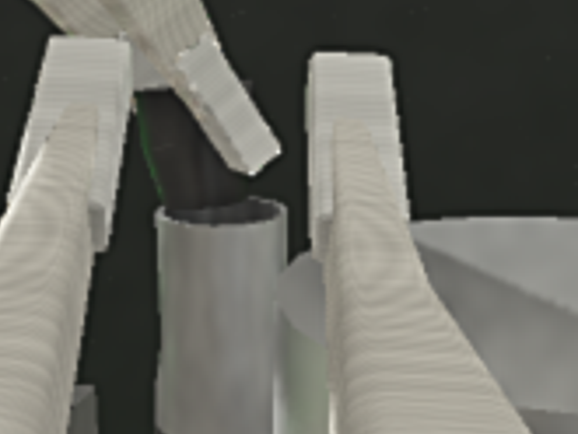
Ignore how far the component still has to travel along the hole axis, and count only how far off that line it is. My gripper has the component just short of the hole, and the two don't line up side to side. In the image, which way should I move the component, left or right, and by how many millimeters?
Right, 3.4 mm

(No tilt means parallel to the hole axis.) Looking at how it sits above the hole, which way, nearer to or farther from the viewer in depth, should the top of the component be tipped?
Toward the viewer

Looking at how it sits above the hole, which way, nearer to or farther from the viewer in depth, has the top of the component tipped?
Away from the viewer

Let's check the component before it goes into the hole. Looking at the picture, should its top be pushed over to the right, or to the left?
Right

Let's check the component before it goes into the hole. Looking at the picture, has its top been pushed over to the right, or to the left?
Left

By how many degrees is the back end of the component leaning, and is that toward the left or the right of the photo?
4.3°, toward the left.
